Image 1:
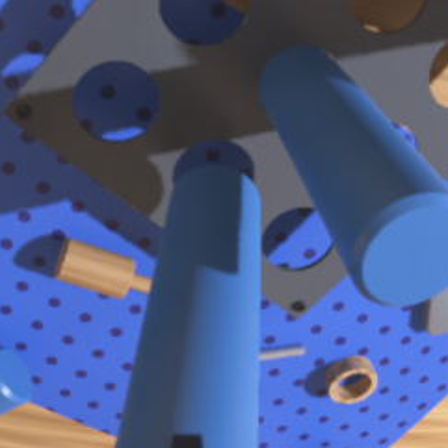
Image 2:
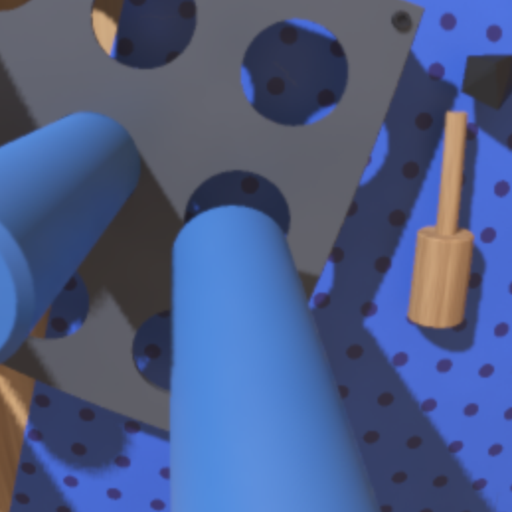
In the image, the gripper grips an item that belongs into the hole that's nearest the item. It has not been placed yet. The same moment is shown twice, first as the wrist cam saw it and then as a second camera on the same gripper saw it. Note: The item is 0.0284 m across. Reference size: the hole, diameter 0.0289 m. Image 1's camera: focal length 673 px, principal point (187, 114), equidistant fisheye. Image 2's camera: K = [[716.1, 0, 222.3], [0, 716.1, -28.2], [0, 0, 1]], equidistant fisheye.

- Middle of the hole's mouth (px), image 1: (213, 176)
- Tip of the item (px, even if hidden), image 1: (215, 201)
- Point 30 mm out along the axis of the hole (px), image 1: (226, 221)
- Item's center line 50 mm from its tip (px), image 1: (204, 302)
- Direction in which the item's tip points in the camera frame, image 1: [0.09, -0.41, 0.91]
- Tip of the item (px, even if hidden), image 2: (230, 255)
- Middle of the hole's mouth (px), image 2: (237, 221)
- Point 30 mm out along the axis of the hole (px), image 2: (235, 255)
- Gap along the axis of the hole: 20.9 mm
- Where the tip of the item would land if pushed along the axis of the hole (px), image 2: (231, 231)
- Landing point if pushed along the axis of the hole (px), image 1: (207, 170)
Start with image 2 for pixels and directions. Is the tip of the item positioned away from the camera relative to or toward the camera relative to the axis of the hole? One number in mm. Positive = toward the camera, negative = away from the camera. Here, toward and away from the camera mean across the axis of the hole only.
-3.0
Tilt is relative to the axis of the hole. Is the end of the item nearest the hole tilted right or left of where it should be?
left
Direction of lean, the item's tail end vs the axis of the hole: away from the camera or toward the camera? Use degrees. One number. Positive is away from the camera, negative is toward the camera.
9
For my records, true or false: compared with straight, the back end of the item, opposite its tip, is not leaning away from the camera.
False
